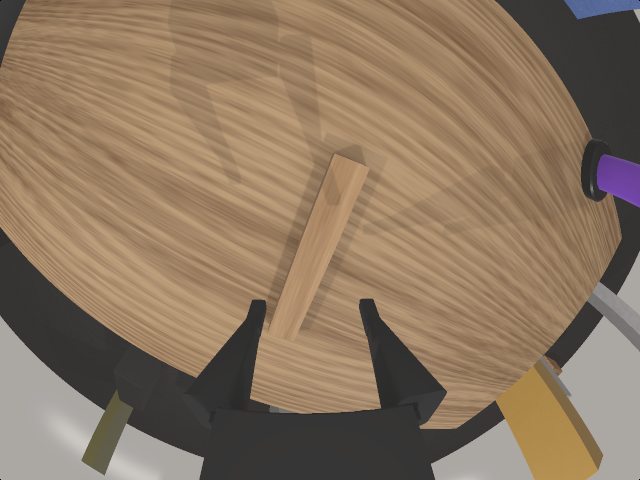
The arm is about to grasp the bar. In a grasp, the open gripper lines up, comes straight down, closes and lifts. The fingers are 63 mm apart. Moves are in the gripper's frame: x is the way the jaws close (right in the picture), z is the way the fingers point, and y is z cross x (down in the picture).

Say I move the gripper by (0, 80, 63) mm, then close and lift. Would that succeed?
No

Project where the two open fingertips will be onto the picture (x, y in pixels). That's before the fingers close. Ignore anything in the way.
(283, 327) and (342, 326)

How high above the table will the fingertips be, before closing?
6 mm

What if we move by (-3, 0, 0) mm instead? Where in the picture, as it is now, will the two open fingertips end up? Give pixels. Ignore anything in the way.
(261, 304) and (354, 303)

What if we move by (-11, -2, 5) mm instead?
(252, 297) and (342, 297)

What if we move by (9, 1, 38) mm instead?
(284, 277) and (361, 275)

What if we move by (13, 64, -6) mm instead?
(290, 369) and (367, 367)

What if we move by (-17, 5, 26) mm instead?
(250, 289) and (331, 289)

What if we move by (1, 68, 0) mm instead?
(277, 366) and (351, 365)

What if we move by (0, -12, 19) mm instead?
(268, 275) and (356, 274)
